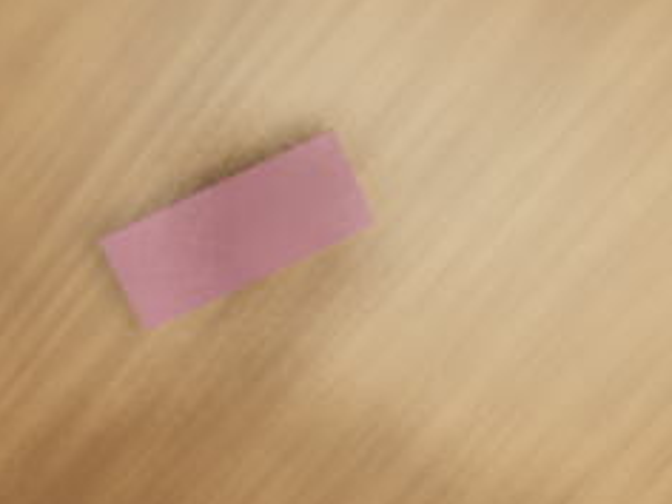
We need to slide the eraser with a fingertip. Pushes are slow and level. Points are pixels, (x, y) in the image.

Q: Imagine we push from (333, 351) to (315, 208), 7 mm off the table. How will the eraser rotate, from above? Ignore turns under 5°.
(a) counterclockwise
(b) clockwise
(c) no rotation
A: a
